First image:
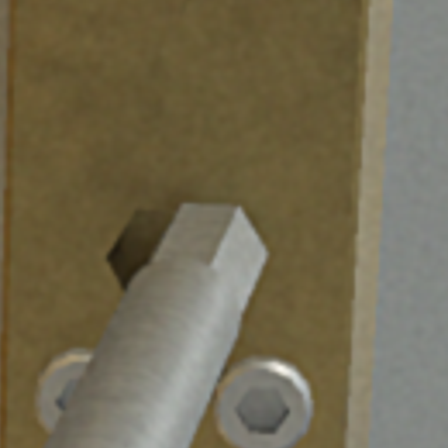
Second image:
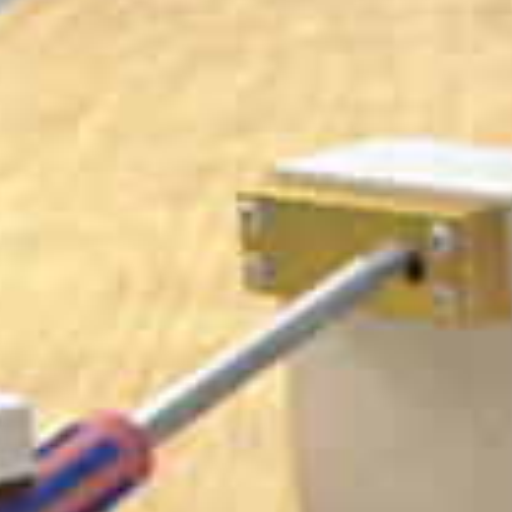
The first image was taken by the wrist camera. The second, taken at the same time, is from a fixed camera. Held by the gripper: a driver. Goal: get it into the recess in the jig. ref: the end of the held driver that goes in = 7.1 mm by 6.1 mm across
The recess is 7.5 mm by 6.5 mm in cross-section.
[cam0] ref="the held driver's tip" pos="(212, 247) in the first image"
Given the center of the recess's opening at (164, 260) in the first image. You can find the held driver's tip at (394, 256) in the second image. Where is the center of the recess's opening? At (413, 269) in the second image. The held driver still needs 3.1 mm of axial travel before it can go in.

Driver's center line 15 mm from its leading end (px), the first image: (165, 346)
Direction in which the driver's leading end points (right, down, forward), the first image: [0.26, -0.41, 0.87]
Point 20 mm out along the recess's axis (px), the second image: (338, 291)
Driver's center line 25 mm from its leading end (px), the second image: (321, 307)
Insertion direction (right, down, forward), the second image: [0.61, -0.20, 0.77]
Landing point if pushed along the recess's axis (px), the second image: (406, 253)
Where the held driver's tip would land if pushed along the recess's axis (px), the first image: (213, 237)

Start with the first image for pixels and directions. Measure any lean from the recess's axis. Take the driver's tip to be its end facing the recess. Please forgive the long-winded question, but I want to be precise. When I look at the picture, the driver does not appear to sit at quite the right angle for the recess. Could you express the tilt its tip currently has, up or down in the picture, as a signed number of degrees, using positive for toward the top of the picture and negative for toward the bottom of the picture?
+10.6°

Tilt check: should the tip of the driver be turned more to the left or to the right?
left

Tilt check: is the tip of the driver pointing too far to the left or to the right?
right

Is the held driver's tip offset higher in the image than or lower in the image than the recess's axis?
Higher

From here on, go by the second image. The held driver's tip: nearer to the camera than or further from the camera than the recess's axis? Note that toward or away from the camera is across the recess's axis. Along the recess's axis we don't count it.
Further

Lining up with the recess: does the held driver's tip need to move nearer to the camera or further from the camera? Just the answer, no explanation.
Nearer
